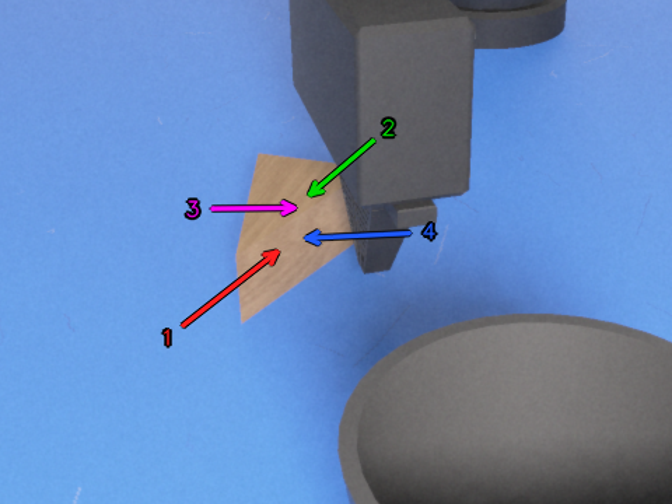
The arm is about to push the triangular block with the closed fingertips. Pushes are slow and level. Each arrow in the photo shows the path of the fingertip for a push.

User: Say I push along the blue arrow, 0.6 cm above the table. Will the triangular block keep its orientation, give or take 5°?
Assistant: No
